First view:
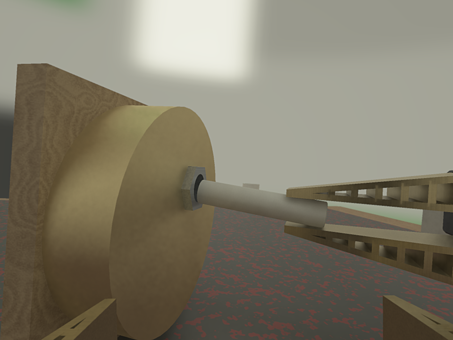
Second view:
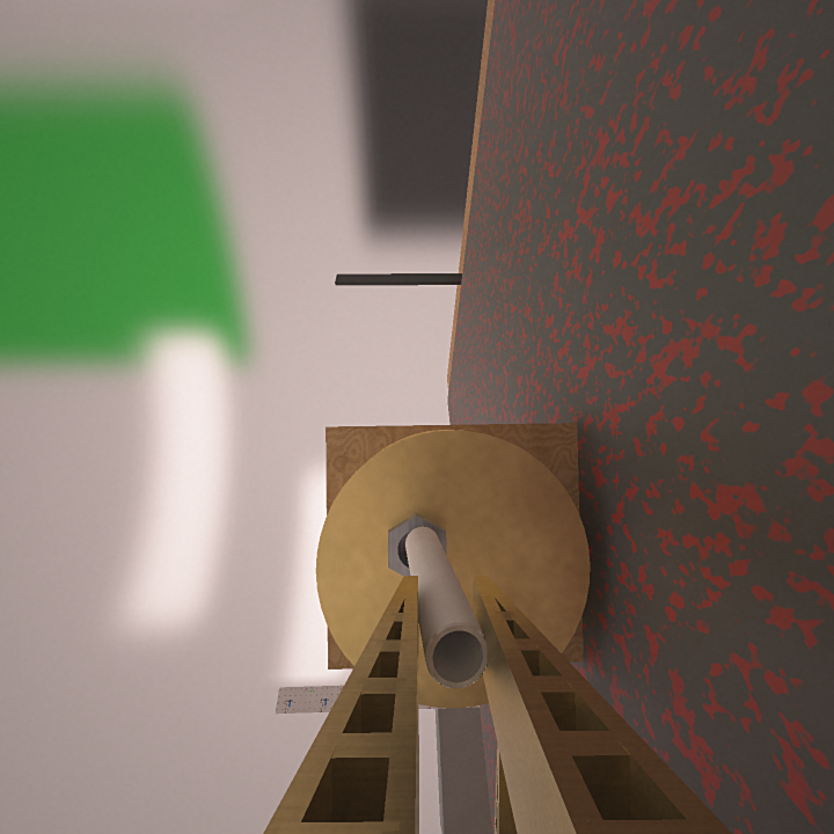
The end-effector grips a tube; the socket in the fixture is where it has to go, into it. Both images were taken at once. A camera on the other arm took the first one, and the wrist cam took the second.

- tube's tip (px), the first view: (201, 191)
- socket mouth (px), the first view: (199, 188)
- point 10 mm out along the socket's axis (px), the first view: (213, 189)
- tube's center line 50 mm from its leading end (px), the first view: (277, 205)
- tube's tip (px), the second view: (422, 543)
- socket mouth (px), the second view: (417, 549)
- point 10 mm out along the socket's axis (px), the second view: (417, 558)
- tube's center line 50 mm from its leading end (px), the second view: (439, 597)
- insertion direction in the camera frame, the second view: [-0.02, 0.03, 1.00]
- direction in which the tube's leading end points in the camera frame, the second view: [-0.09, 0.02, 1.00]
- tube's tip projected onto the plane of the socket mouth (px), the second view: (422, 543)
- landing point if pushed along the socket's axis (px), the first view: (200, 191)
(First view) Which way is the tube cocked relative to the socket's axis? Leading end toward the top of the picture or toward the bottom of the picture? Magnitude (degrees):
up, 4°
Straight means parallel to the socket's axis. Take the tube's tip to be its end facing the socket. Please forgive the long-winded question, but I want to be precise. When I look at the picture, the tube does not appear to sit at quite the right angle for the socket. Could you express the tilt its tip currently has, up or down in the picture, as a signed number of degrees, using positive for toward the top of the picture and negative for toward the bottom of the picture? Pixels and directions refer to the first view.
+4°
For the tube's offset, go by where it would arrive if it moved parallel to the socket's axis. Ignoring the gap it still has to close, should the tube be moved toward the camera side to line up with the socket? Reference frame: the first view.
Yes
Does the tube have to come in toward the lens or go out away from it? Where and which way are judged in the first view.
in
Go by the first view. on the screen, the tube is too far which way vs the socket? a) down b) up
a
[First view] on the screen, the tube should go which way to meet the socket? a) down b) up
b
